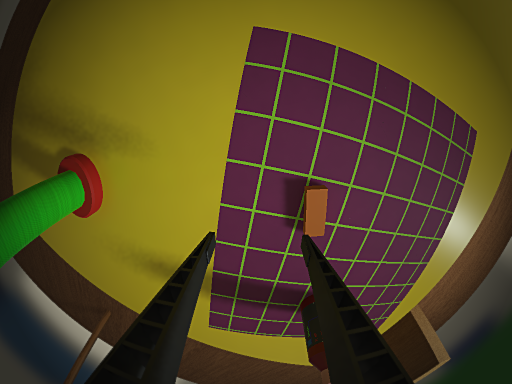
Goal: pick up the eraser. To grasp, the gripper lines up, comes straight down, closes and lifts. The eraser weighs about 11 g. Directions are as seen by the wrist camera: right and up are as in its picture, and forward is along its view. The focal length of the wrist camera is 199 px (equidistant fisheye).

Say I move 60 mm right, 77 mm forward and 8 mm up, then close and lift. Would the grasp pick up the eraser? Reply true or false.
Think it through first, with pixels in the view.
Open fingertips: [287, 213] and [338, 214]
Their height above the table: 6 mm
Way in: clear.
The fingers overlap it by 6 mm from their tips.
Width at the pads: 21 mm
Once gripped, the pads press on it head-on.
Weight: about 11 g
Center of mass: [314, 211], 3 mm horizontally from the middle of where it's gripped
The pads can hold that.
Answer: true

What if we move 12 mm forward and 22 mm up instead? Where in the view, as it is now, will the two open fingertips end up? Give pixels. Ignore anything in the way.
[218, 204] and [298, 206]

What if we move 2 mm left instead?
[212, 238] and [298, 240]

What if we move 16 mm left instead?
[192, 237] and [277, 241]

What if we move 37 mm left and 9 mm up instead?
[165, 223] and [245, 227]
